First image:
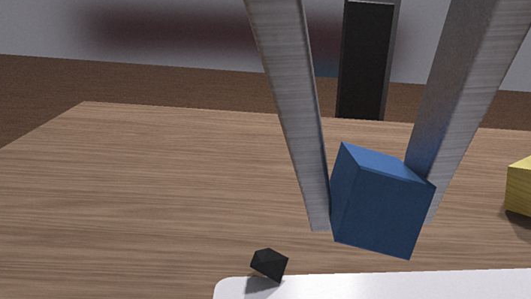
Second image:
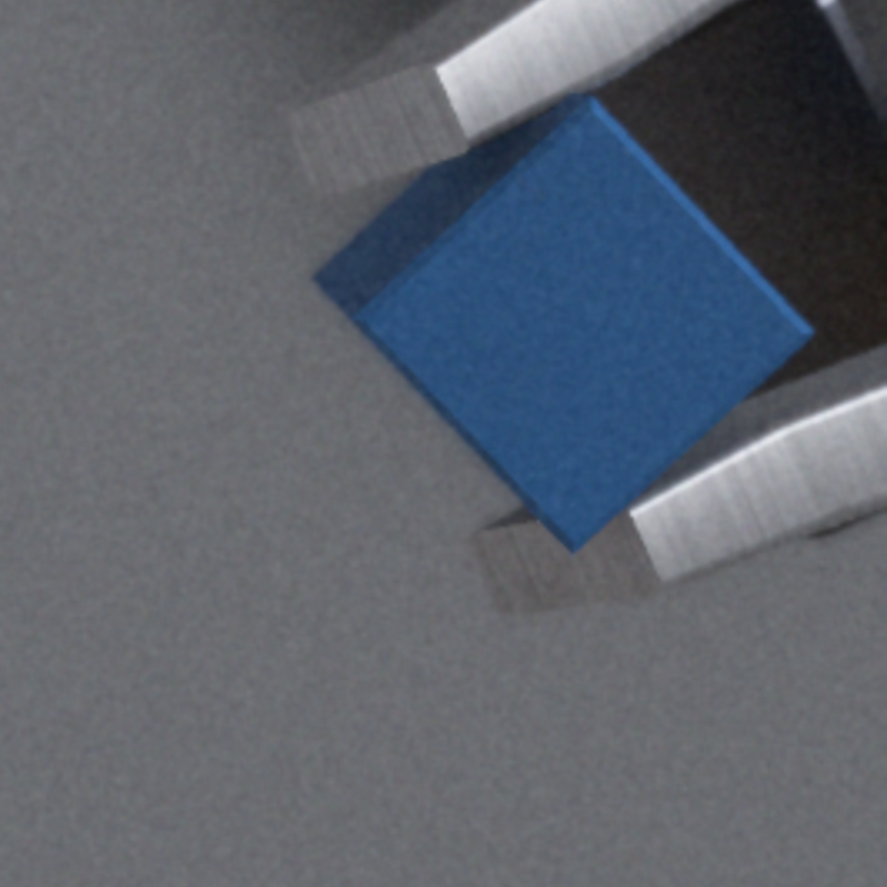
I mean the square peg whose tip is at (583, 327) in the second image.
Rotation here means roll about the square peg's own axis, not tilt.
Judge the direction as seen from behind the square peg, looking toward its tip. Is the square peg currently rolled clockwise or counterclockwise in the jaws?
Clockwise
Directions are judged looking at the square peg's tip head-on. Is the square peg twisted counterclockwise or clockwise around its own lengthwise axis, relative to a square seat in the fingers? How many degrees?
Counterclockwise, 19.4°
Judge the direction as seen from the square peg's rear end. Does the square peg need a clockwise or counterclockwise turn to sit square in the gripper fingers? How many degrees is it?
Counterclockwise, 19.4°
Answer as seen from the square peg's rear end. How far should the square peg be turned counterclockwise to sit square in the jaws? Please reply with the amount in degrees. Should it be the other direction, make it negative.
19.4
